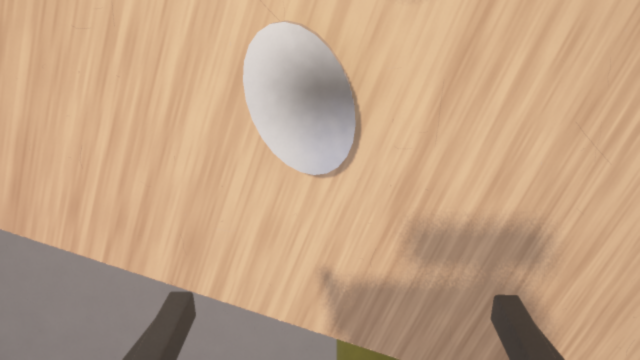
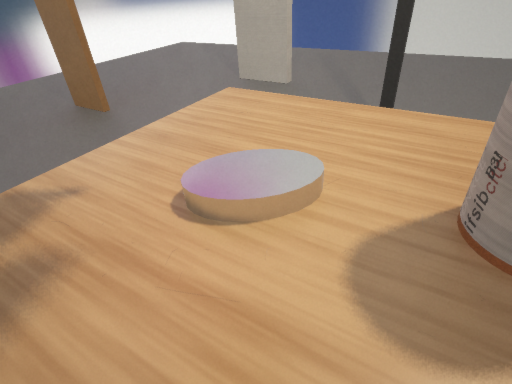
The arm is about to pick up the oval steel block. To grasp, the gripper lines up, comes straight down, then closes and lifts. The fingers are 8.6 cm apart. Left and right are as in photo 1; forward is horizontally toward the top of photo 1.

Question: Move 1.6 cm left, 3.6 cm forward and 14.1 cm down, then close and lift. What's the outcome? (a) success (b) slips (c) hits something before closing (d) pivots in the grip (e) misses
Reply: a
